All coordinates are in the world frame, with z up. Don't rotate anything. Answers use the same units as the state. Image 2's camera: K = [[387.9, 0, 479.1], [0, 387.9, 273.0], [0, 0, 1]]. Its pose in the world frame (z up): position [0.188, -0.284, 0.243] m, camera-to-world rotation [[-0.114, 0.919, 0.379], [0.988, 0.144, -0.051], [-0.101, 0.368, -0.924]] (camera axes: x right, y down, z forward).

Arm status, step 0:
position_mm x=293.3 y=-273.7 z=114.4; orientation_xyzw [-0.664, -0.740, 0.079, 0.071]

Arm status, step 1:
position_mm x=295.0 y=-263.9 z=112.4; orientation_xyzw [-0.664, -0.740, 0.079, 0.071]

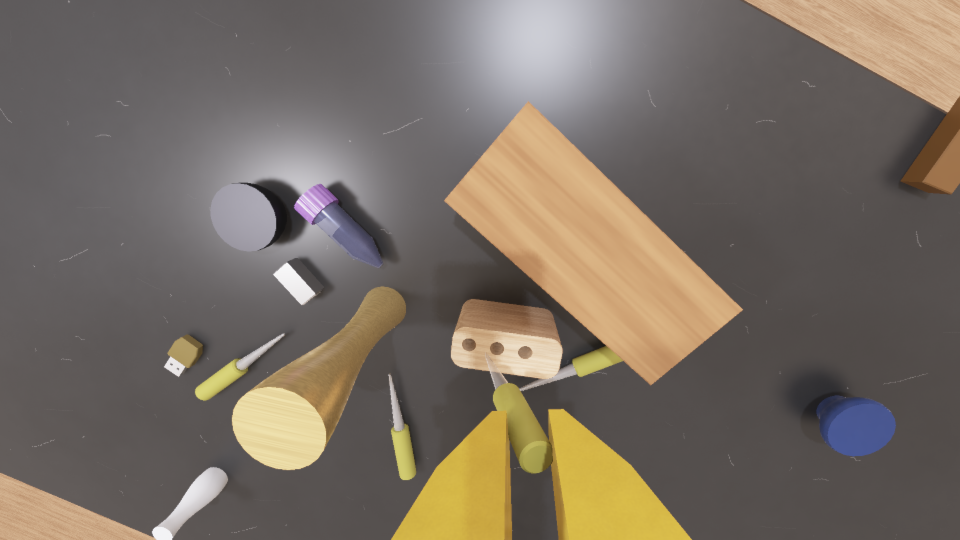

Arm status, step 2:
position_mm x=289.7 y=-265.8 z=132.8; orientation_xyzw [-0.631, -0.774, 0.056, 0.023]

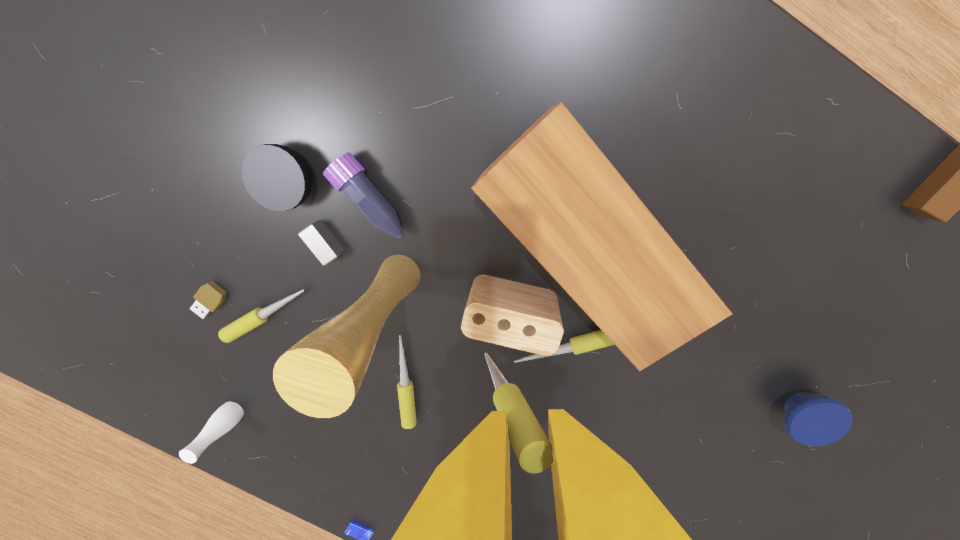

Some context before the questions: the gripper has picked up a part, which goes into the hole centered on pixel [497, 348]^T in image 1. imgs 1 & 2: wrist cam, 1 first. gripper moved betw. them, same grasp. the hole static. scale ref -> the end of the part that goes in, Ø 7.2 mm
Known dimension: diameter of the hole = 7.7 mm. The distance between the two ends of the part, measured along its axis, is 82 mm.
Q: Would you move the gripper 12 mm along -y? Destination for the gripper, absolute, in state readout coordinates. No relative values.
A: x=289.7 y=-277.8 z=132.8
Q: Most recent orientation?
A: [-0.631, -0.774, 0.056, 0.023]
